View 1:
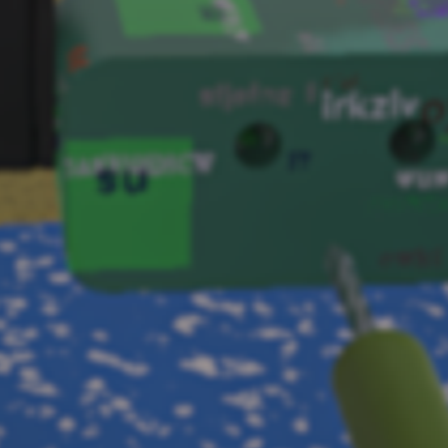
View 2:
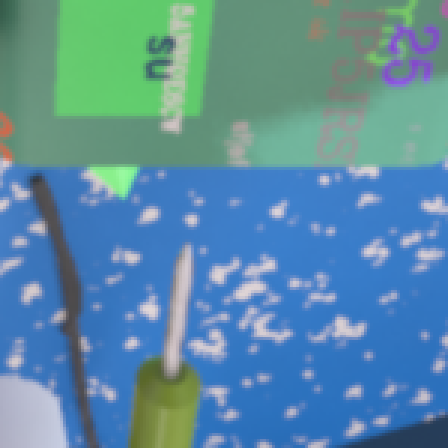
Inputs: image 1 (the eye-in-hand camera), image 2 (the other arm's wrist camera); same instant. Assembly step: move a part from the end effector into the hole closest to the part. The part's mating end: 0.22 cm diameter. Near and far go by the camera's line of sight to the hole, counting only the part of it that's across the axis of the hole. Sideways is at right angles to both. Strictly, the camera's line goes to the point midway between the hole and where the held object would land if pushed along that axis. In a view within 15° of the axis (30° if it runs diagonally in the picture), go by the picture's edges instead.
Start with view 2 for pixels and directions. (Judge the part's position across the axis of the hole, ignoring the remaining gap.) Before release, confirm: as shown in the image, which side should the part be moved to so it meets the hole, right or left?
Left
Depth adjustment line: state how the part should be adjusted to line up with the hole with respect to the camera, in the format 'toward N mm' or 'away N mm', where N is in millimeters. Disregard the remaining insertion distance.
toward 2.3 mm
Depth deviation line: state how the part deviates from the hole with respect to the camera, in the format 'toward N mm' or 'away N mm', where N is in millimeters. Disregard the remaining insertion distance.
away 2.3 mm
